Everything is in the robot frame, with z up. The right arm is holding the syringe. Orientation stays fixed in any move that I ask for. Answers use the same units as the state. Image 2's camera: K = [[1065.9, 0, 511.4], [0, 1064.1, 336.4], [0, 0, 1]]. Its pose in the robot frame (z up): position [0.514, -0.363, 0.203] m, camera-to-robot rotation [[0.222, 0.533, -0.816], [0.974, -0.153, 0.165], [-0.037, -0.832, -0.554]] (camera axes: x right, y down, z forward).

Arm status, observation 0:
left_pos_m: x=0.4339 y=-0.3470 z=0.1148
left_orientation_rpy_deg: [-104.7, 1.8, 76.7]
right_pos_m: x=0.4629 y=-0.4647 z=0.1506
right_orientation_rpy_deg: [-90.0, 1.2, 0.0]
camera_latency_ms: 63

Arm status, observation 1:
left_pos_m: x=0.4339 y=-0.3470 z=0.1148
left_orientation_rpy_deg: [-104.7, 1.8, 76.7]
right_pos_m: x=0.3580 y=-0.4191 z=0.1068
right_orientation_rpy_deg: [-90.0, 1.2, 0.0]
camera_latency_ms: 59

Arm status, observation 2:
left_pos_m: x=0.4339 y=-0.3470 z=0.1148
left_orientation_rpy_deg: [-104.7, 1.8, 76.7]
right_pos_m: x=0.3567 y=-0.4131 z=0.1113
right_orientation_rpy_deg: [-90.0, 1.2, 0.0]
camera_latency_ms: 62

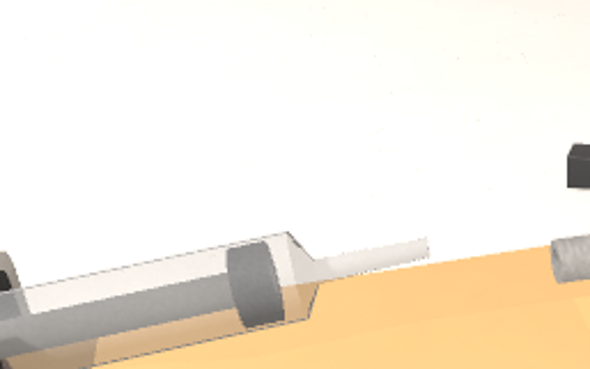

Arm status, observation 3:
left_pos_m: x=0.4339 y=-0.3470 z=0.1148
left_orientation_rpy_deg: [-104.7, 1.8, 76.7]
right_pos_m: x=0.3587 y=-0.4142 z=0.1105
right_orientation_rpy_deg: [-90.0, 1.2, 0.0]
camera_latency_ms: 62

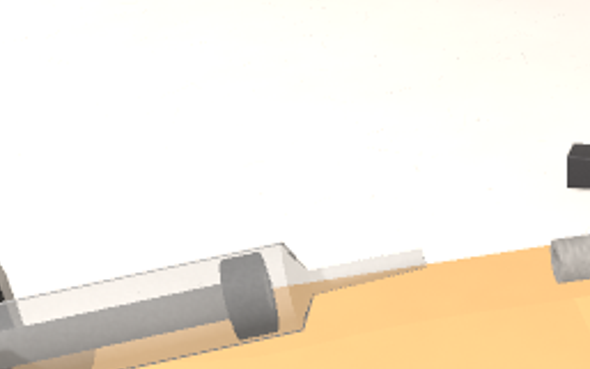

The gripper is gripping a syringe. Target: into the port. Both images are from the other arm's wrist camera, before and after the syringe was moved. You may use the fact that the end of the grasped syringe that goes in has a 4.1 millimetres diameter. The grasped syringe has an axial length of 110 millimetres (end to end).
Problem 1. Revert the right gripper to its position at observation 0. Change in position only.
x=0.1042 y=-0.0505 z=0.0401

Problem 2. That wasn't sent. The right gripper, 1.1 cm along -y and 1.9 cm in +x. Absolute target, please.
x=0.3777 y=-0.4252 z=0.1105
